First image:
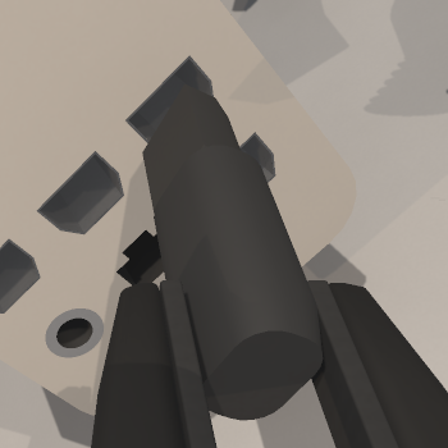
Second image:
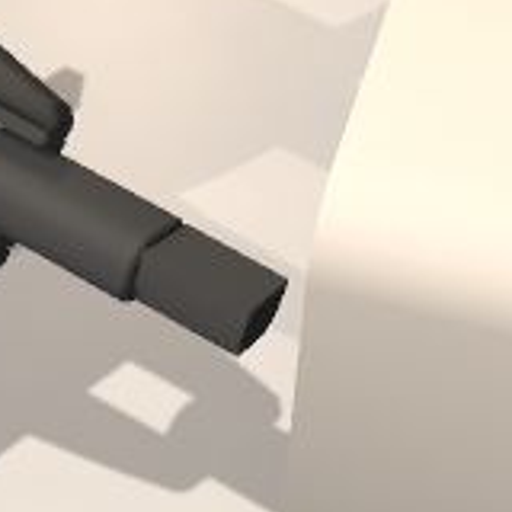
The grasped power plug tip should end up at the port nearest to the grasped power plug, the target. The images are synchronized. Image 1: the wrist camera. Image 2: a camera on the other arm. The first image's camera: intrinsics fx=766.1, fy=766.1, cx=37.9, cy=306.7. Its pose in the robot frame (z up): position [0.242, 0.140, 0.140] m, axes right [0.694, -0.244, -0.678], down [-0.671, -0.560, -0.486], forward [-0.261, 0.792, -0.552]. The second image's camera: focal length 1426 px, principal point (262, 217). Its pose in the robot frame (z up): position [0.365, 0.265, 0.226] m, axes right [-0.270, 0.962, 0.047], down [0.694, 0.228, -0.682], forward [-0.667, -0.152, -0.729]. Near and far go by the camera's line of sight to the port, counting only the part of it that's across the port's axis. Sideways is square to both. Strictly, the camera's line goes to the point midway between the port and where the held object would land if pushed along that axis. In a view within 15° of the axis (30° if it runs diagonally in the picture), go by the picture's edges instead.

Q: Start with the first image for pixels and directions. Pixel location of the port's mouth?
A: (175, 108)

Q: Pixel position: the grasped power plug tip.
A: (187, 129)

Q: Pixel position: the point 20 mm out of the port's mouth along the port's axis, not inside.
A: (231, 160)

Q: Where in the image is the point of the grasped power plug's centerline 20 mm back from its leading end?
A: (209, 206)

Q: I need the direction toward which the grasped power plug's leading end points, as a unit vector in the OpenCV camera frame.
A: [0.00, -0.67, 0.74]

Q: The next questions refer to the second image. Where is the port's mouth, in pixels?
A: (318, 346)

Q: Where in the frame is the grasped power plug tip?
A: (261, 320)

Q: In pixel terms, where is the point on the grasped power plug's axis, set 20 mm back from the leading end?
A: (139, 252)

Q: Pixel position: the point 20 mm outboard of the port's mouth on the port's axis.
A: (176, 310)

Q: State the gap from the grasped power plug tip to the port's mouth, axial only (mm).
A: 8

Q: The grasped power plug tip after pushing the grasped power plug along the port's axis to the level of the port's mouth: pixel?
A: (320, 335)

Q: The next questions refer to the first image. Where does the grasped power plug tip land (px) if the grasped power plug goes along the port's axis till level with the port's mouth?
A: (166, 109)

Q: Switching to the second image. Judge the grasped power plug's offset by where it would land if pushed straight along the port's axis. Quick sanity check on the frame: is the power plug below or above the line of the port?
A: Above

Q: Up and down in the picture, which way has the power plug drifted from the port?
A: Up

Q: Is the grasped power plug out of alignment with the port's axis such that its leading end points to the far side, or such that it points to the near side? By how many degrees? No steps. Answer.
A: 6 degrees to the near side

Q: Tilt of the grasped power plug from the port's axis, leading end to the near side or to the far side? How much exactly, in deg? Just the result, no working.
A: 6 degrees to the near side

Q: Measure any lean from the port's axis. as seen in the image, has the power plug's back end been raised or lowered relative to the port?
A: it's been raised.

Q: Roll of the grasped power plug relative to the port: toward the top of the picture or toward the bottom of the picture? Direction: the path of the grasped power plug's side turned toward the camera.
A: up

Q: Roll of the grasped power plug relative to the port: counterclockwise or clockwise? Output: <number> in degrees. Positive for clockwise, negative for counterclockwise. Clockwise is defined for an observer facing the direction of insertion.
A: -22

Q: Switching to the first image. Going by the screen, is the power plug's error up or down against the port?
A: The error is down on the screen.

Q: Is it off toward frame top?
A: No
